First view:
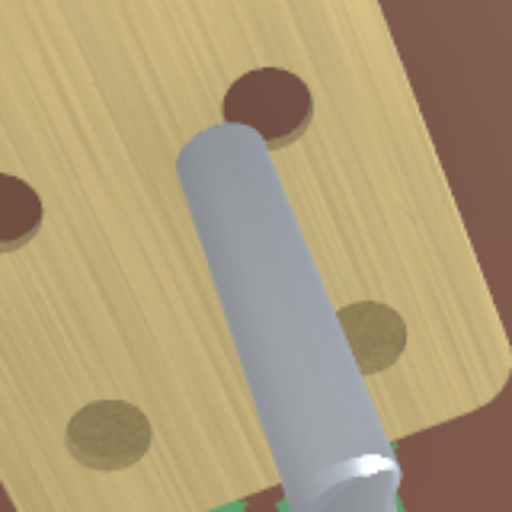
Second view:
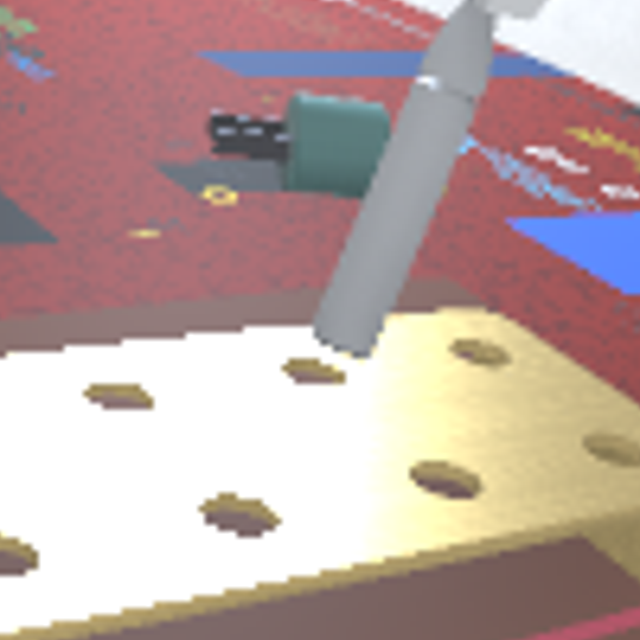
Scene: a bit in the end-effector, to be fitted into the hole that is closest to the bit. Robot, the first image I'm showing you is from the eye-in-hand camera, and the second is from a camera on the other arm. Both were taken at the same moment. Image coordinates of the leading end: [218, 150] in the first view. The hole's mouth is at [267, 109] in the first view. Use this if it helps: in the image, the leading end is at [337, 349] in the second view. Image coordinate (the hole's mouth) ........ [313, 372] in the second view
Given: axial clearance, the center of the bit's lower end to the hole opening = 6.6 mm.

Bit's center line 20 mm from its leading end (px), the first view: [275, 303]
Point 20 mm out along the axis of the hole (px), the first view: [287, 206]
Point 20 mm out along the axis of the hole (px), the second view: [336, 246]
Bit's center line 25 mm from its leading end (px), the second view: [406, 187]
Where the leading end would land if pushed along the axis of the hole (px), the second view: [329, 391]
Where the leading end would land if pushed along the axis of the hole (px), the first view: [214, 120]

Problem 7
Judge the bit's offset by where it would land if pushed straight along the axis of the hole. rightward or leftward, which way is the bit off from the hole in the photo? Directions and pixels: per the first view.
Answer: leftward

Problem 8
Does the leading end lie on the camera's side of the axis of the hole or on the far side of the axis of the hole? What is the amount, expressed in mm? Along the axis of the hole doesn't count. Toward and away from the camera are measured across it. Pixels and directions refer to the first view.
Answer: 0.2 mm to the far side

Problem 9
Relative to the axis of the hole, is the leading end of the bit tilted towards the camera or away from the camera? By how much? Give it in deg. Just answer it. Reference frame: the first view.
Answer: 19° towards

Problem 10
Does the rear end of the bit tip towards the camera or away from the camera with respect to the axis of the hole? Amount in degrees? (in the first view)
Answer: 19° away

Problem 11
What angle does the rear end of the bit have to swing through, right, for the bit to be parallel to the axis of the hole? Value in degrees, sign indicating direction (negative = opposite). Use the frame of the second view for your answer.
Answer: -13

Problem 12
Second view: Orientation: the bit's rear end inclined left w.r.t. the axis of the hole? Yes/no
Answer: No
